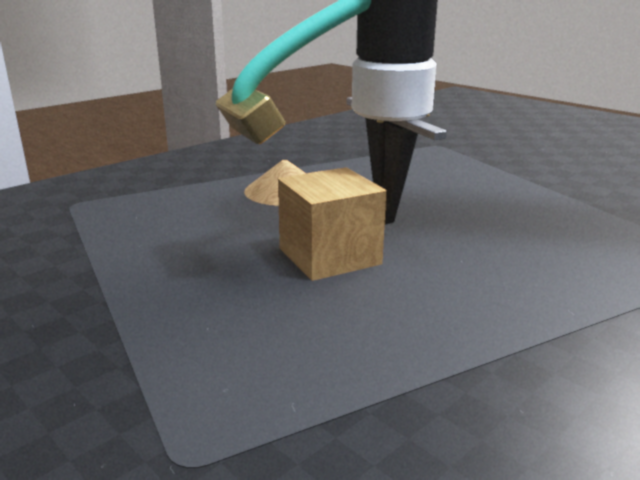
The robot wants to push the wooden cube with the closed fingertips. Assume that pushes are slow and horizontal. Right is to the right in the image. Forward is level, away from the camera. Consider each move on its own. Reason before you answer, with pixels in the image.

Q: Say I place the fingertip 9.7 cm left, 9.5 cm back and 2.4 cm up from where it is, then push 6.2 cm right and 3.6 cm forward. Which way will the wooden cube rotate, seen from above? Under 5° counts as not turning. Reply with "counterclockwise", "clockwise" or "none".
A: Center of mass: (330, 221)
Path: (259, 244) to (347, 223)
Looking along the push, its line passes 2.2 cm right of the center of mass.
Pushing on the right turns it counterclockwise.
Answer: counterclockwise

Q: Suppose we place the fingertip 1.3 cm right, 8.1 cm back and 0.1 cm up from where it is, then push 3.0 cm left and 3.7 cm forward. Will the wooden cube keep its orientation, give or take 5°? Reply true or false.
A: Center of mass: (330, 221)
Path: (414, 265) to (368, 242)
Looking along the push, its line passes 2.1 cm right of the center of mass.
Pushing on the right turns it counterclockwise.
Answer: false

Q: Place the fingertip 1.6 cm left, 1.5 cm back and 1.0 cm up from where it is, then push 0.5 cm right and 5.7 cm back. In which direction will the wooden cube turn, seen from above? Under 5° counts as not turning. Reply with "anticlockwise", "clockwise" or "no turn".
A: Center of mass: (330, 221)
Path: (368, 218) to (381, 249)
Looking along the push, its line passes 3.4 cm left of the center of mass.
Pushing on the left turns it clockwise.
Answer: clockwise

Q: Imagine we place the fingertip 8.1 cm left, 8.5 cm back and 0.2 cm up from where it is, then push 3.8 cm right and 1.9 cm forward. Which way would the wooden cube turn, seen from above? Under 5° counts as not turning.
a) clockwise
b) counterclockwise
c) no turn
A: Center of mass: (330, 221)
Path: (284, 267) to (337, 255)
Looking along the push, its line passes 2.5 cm right of the center of mass.
Pushing on the right turns it counterclockwise.
Answer: b

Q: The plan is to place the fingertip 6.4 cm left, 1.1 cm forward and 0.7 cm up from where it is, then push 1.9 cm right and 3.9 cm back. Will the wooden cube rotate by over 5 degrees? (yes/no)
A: Center of mass: (330, 221)
Path: (309, 210) to (333, 228)
Looking along the push, its line passes 0.8 cm left of the center of mass.
Pushing on the left turns it clockwise.
Answer: yes

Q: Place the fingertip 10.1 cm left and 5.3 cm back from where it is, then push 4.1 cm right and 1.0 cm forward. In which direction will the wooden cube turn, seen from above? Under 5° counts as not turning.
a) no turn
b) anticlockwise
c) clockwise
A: Center of mass: (330, 221)
Path: (259, 249) to (313, 244)
The line of the push goes through the center of mass.
That leaves almost no lever to turn it.
Answer: a
